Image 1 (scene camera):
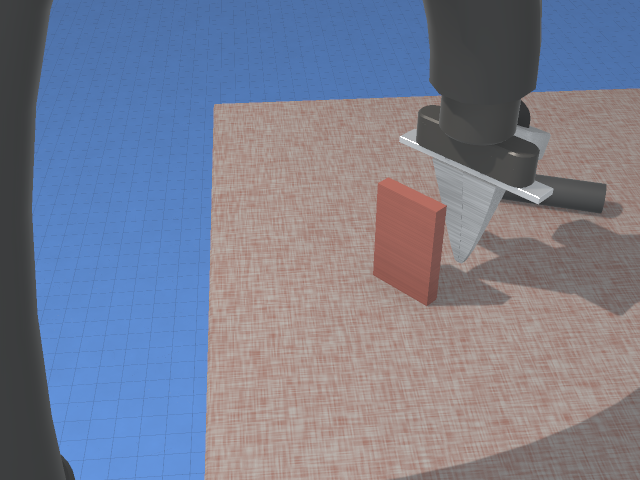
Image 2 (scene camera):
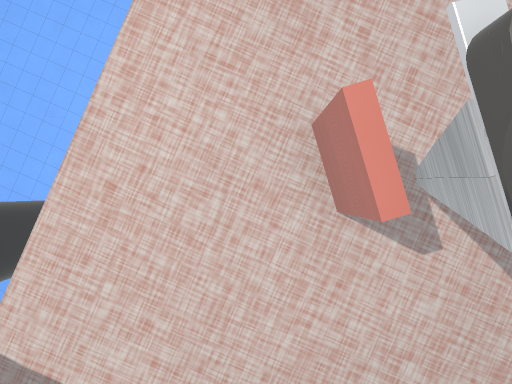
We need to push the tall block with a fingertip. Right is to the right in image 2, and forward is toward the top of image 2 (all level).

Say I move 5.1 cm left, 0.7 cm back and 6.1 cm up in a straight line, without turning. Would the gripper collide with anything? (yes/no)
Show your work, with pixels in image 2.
Path of the gripper's tip: (420, 177) to (364, 187)
Height above the table: 1.5 cm to 7.6 cm
After 5.5 cm, a finger hits the tall block at (402, 184).
Answer: yes
